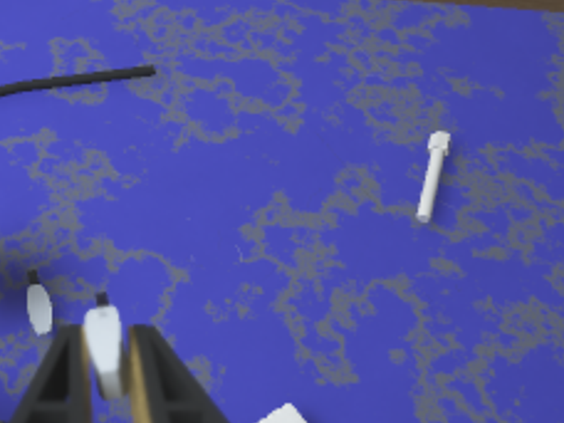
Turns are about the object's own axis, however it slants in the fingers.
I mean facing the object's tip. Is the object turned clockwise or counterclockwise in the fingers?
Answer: Clockwise

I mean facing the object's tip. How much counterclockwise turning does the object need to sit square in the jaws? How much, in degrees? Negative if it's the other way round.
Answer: +10

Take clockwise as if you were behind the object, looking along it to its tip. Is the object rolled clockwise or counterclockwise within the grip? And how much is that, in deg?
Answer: 10° counterclockwise
